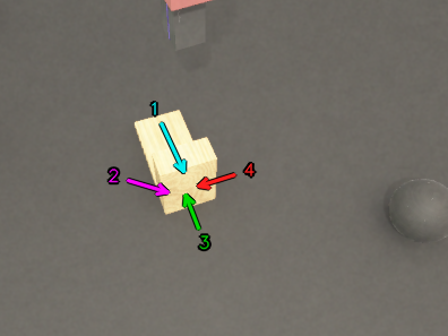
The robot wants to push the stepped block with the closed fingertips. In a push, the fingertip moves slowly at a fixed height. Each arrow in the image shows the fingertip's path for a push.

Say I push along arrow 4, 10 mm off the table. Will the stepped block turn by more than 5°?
Yes
